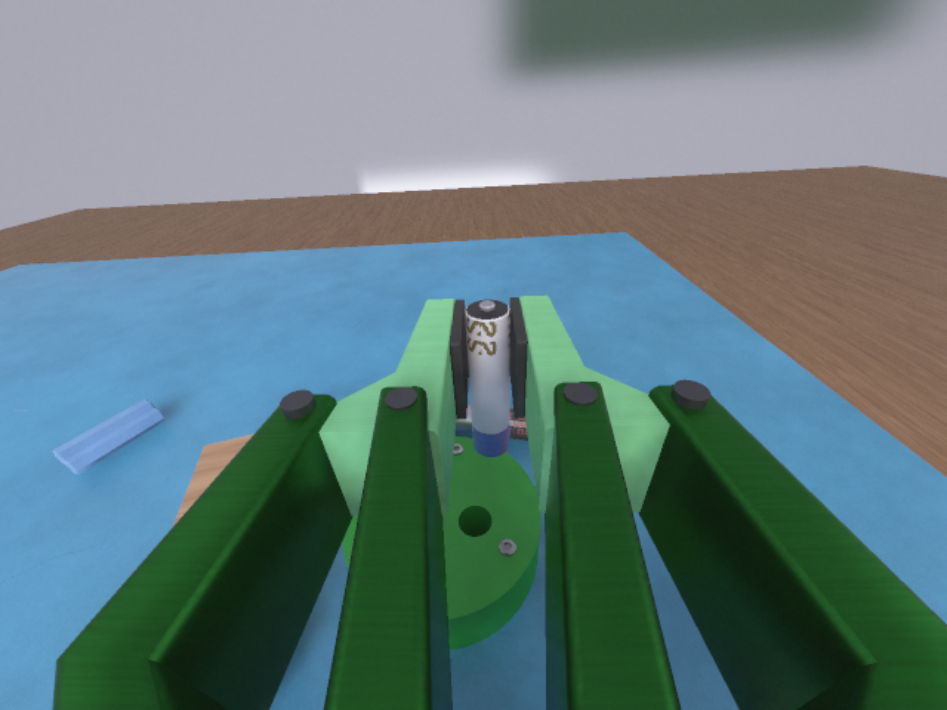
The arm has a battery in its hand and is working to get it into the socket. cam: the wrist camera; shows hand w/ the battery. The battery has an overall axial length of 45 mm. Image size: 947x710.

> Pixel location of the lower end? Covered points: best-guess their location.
(491, 444)

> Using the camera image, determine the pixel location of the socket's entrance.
(475, 520)

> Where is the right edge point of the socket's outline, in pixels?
(491, 519)

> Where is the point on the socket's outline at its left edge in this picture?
(458, 521)

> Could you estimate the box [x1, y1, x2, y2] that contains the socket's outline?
[458, 505, 491, 536]

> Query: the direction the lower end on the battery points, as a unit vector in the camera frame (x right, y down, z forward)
[0.05, 0.83, 0.56]

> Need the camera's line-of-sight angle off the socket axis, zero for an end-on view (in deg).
32

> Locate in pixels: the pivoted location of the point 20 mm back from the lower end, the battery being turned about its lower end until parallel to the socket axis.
(489, 391)

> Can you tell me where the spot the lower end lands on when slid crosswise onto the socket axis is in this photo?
(470, 457)

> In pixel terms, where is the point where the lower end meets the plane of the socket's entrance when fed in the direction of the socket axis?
(493, 506)

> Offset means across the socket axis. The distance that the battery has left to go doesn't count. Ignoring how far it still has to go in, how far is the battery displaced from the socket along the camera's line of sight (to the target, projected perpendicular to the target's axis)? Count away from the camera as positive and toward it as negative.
+5 mm

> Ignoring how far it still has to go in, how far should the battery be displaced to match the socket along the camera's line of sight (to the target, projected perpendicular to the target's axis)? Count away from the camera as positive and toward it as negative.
-5 mm
